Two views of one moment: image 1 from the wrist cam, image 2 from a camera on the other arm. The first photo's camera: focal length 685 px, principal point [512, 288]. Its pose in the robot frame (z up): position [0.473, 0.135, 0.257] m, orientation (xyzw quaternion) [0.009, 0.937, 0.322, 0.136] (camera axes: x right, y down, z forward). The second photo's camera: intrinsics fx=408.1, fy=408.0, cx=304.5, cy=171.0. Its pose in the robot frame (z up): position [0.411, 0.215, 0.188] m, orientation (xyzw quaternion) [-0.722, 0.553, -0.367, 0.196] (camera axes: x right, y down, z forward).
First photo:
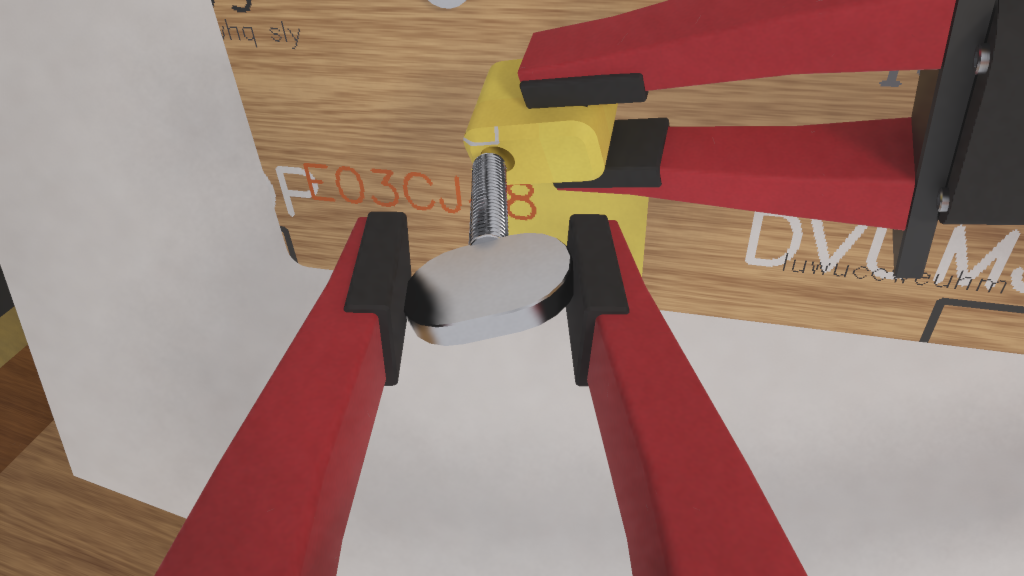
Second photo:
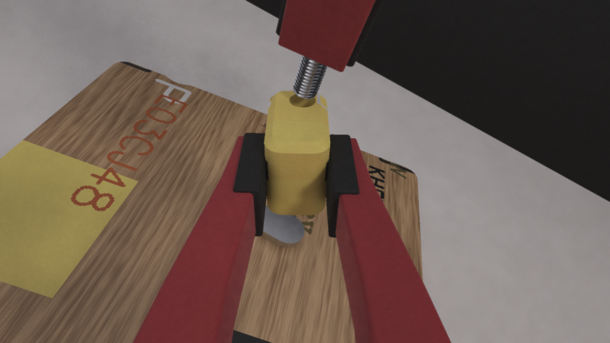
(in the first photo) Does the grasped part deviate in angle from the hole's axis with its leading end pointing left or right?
left
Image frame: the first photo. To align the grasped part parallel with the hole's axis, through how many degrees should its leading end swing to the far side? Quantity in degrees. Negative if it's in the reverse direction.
-20
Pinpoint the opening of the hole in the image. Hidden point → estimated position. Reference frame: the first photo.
[497, 159]
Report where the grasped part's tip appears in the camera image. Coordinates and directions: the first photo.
[489, 167]
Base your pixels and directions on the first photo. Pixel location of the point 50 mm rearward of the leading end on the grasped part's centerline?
[488, 309]
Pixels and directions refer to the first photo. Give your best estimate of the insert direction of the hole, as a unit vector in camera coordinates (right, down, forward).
[0.22, -0.81, 0.54]
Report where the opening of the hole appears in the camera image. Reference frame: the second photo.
[302, 100]
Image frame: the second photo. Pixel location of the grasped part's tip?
[304, 90]
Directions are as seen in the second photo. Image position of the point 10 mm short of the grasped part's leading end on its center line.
[313, 66]
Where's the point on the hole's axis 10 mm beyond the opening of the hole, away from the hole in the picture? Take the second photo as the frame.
[303, 70]
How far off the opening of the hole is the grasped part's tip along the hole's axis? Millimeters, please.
3.0 mm
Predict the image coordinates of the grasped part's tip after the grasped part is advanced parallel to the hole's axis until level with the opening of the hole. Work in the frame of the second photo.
[304, 98]
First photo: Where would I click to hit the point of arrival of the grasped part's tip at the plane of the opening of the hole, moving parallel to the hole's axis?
[492, 157]
